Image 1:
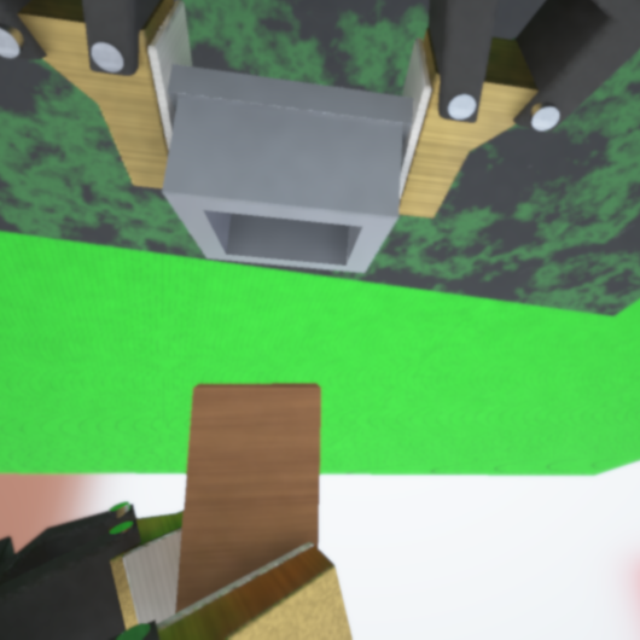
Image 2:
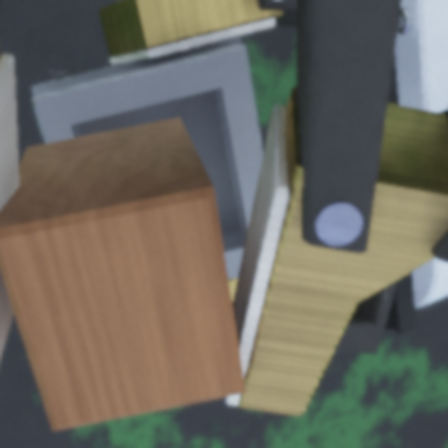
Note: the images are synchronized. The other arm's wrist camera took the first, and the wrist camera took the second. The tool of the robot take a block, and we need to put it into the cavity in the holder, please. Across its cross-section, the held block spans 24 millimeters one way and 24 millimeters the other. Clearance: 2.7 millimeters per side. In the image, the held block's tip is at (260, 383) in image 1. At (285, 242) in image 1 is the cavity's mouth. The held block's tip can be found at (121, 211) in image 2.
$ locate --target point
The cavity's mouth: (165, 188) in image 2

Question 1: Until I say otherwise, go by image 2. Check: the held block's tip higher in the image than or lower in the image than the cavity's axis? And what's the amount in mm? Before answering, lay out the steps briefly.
Leading end at (121, 211), cavity at (165, 188)
Gap along the axis ≈ 29.9 mm
Pushed straight in, it lands at (122, 183)
Its miss has a component of 5.4 px up in the image
Scale that way ≈ 5.49 px/mm
Offset = 5.4 / 5.49 = 1.0 mm
Answer: higher, 1.0 mm

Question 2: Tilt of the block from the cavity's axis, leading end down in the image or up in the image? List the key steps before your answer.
Leading end at (121, 211)
50 mm back along its center line: (127, 319)
If it were straight, that would be at (117, 293)
The difference has a component of 27.4 px down in the image
At about 9.0 px/mm, that's 27.4 / 9.0 = 3.0 mm
Its rear end leans asin(3.0 / 50) = 3° that way, so its leading end points up in the image
Answer: up

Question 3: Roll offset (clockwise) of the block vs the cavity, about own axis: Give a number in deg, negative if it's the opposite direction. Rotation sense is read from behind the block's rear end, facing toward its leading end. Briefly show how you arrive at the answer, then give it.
Across its leading end, its midline runs from (54, 224) to (188, 197)
Matched to the cavity, that would run from (55, 227) to (187, 194)
So it's rolled about 2° clockwise
Answer: +2

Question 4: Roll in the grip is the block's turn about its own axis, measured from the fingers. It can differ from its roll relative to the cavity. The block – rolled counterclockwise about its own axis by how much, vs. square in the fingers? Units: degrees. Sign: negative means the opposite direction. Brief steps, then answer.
Across its leading end, its midline runs from (54, 224) to (188, 197)
Square in the fingers, that would run from (52, 201) to (188, 220)
So it's rolled about 19° counterclockwise
Answer: +19

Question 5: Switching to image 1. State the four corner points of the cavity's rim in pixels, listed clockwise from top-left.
(202, 210), (362, 226), (346, 265), (225, 254)

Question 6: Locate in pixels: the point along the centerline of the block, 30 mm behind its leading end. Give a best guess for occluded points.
(253, 537)

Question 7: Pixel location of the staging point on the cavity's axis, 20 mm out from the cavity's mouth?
(276, 334)

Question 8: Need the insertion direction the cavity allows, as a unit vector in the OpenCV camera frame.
[0.06, -0.97, 0.24]

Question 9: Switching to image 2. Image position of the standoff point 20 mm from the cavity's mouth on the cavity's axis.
(169, 206)

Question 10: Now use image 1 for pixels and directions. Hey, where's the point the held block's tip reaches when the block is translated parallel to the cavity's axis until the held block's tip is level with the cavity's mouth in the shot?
(274, 251)

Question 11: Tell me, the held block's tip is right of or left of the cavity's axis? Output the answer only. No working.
left

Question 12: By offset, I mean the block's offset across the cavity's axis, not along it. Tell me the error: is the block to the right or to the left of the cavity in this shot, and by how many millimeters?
To the left, 2.2 millimeters
